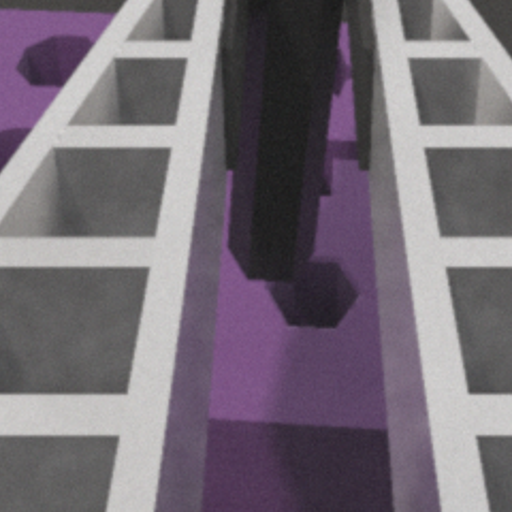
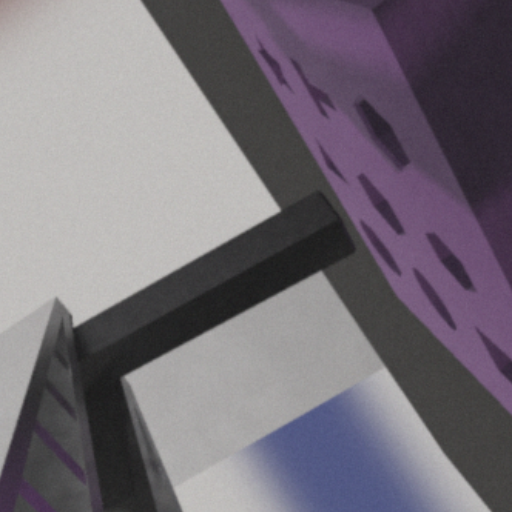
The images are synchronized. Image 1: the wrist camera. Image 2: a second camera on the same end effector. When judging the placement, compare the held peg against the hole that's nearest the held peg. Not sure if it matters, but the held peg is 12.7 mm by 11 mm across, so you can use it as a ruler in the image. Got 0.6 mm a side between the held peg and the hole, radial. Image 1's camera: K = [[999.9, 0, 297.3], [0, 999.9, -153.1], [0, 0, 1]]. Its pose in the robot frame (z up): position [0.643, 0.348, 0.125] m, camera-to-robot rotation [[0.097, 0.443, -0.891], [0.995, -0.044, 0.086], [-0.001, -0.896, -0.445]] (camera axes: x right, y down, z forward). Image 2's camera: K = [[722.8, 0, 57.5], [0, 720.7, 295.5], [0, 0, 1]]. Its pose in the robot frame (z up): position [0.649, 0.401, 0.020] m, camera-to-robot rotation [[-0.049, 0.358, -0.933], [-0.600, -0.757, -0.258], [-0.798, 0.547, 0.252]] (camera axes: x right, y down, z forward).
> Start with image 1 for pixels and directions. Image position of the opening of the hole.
(314, 290)
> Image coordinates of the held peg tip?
(270, 252)
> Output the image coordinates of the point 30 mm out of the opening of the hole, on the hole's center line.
(315, 142)
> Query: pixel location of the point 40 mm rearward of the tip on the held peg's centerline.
(291, 30)
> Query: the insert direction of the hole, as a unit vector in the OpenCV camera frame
[0.00, 0.90, 0.44]
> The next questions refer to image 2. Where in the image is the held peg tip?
(336, 221)
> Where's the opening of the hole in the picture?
(381, 134)
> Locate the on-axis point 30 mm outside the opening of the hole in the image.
(213, 245)
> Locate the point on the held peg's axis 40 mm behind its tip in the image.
(114, 343)
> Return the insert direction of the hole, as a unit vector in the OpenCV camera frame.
[0.80, -0.55, -0.25]
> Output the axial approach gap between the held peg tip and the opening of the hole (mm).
12.5 mm
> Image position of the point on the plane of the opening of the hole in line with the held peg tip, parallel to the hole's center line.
(411, 174)
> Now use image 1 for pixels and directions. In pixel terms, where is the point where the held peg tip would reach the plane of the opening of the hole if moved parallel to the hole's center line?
(271, 311)
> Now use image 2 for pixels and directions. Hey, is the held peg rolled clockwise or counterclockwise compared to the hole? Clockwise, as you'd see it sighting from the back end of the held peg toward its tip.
Counterclockwise
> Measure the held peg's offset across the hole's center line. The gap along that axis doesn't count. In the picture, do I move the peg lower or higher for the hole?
Move it higher in the picture.
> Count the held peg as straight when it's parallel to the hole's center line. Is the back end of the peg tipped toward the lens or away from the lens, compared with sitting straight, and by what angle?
Toward the lens, 2.0°
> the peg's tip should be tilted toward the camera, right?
yes
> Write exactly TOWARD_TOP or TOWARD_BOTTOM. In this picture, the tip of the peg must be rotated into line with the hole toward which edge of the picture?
TOWARD_TOP
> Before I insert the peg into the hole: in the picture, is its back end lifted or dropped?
Lifted
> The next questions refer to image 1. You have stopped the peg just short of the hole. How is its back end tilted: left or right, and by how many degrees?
Right, 4.5°
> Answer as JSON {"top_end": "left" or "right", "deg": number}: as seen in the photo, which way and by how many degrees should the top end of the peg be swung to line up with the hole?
{"top_end": "left", "deg": 4.5}
